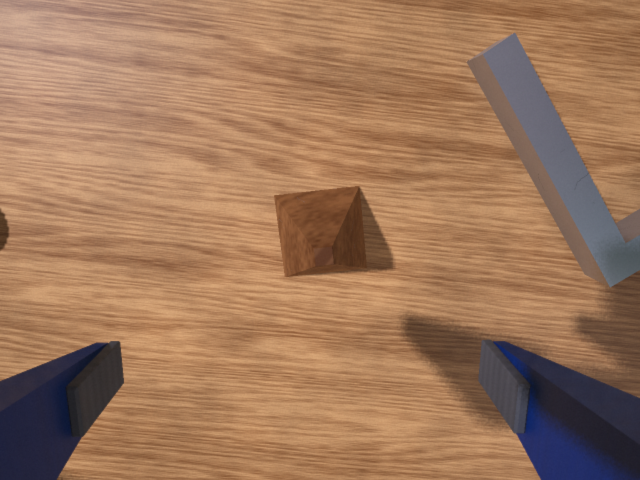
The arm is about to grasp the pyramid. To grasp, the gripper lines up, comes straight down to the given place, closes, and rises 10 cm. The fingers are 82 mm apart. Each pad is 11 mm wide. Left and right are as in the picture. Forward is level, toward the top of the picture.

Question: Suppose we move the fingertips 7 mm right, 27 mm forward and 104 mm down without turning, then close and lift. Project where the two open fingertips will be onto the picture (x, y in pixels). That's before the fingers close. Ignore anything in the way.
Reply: (228, 191) and (415, 191)

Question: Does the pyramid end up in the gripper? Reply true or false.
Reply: false
